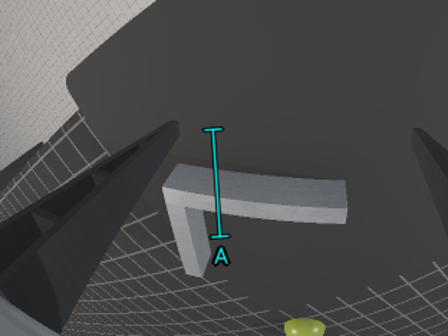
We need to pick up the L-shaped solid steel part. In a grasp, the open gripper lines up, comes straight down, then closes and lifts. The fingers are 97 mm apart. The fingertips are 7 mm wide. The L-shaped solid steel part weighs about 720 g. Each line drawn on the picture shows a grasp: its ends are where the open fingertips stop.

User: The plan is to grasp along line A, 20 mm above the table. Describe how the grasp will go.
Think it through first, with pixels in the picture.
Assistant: Open fingertips: (220, 236) and (212, 129)
Way in: clear.
The fingers overlap it by 10 mm from their tips.
Width at the pads: 14 mm
Once gripped, the pads press on it head-on.
Weight: about 720 g
Center of mass: (225, 212), 21 mm horizontally from the middle of where it's gripped
The pads can hold that.
Answer: It's held firmly, and lifts cleanly.
